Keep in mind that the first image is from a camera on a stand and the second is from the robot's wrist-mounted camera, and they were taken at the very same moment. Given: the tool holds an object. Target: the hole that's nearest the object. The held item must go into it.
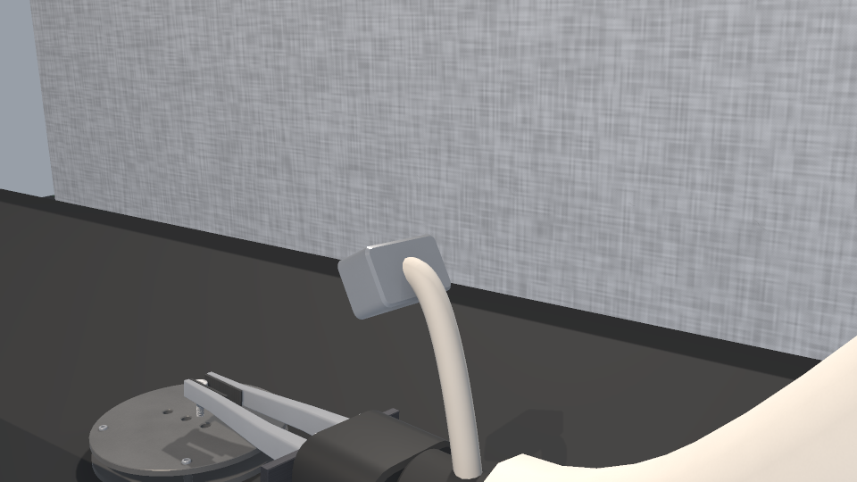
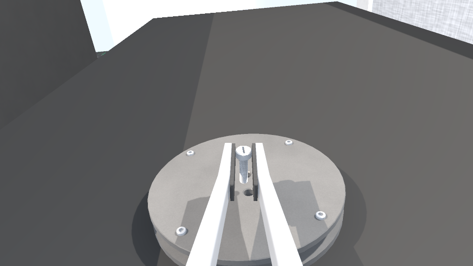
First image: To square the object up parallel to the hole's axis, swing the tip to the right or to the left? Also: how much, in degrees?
right, 5°

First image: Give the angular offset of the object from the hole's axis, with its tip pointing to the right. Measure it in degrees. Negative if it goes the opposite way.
-5
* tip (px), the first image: (200, 415)
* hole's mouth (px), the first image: (205, 425)
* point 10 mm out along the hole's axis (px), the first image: (204, 410)
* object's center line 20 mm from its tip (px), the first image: (200, 386)
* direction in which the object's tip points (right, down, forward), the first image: [-0.07, 0.97, 0.24]
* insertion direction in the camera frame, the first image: [0.01, 0.96, 0.26]
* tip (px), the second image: (243, 181)
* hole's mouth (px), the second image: (248, 191)
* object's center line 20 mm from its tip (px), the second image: (243, 154)
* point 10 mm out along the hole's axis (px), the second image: (247, 178)
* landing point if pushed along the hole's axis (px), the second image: (244, 190)
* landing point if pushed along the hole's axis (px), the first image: (201, 426)
